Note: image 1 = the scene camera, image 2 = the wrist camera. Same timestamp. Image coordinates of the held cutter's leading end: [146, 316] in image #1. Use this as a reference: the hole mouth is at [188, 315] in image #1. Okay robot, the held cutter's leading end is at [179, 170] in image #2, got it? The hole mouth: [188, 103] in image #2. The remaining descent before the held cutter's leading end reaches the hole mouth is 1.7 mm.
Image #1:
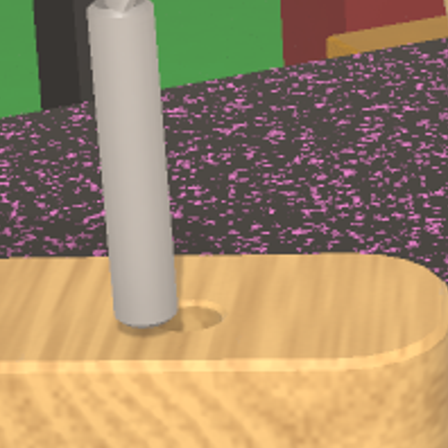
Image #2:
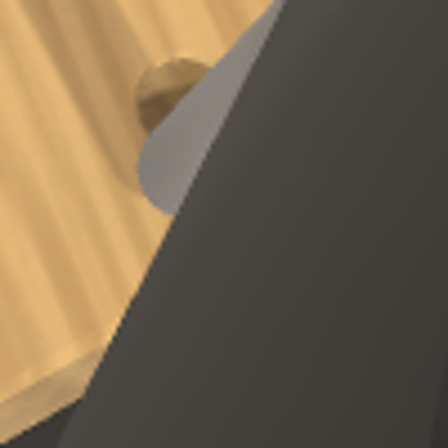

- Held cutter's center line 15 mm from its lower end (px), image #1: [133, 167]
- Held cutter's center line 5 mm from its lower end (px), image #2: [206, 142]
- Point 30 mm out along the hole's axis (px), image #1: [167, 13]
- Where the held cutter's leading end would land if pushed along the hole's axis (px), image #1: [147, 333]
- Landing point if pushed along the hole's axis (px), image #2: [170, 180]
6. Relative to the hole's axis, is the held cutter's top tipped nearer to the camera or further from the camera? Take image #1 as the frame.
Nearer
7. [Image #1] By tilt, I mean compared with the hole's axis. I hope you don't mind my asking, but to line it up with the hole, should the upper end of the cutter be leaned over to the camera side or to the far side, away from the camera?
Far side
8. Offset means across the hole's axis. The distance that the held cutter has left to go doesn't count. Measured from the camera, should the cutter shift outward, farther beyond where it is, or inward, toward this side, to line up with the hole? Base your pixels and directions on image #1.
Outward
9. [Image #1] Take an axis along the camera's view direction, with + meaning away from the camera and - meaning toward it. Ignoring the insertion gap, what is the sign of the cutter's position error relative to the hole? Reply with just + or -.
-
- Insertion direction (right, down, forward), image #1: [0.06, 0.97, 0.23]
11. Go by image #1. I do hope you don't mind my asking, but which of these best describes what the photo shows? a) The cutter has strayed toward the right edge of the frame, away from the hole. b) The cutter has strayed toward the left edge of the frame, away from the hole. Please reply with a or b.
b
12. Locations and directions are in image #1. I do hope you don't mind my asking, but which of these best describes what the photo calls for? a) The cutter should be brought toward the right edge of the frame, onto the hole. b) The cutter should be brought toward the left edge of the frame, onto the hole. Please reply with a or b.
a
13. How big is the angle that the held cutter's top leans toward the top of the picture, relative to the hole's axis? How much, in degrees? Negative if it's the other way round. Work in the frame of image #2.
-2.1
